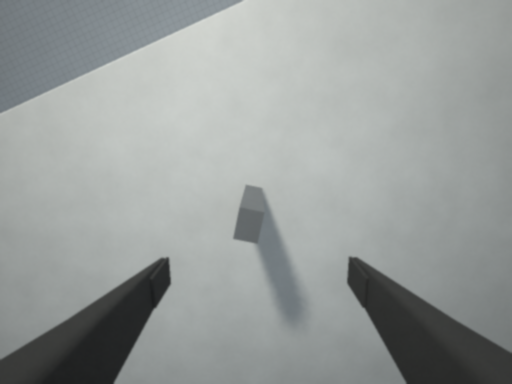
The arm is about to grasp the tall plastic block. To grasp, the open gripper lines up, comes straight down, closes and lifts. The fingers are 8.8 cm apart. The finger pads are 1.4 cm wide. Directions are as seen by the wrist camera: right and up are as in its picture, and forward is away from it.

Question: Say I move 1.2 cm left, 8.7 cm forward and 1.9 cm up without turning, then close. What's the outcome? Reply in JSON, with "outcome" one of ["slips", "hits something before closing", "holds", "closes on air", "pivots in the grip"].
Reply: {"outcome": "holds"}

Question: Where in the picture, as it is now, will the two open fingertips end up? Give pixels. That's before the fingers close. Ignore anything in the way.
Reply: (191, 215) and (295, 214)

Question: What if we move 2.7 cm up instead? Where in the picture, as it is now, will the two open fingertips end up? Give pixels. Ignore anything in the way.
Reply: (170, 217) and (347, 216)

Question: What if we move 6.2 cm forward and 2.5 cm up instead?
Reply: (198, 210) and (317, 210)

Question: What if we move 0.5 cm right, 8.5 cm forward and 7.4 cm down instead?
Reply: (211, 327) and (316, 327)

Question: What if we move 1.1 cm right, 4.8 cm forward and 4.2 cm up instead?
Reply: (209, 188) and (337, 187)

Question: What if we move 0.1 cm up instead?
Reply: (170, 267) and (347, 266)

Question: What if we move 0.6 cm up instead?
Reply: (171, 258) and (348, 257)

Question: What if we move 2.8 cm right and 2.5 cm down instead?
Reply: (227, 320) and (404, 320)

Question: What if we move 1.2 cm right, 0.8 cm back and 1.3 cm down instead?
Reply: (190, 303) and (381, 303)
